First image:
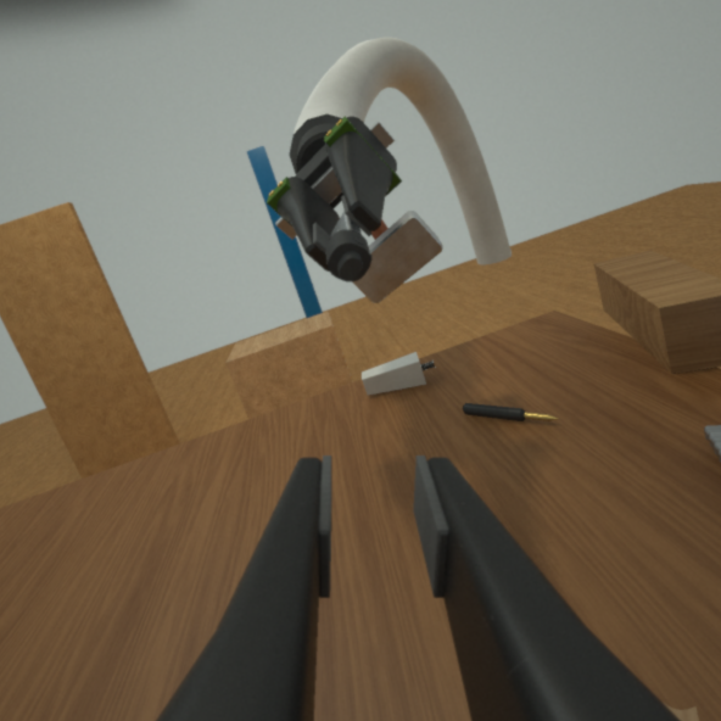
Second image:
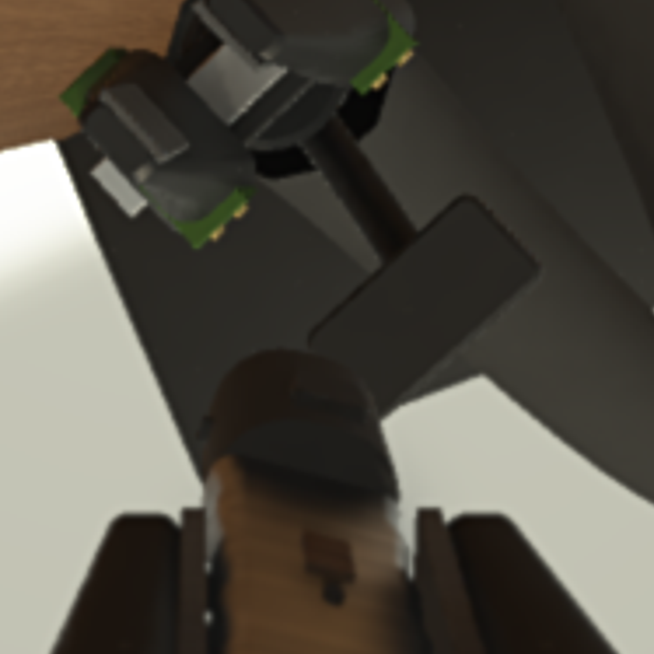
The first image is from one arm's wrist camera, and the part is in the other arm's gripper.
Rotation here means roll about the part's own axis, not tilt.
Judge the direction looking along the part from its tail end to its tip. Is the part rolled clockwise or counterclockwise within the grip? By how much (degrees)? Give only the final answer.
clockwise, 17 degrees
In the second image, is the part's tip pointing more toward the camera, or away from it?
away
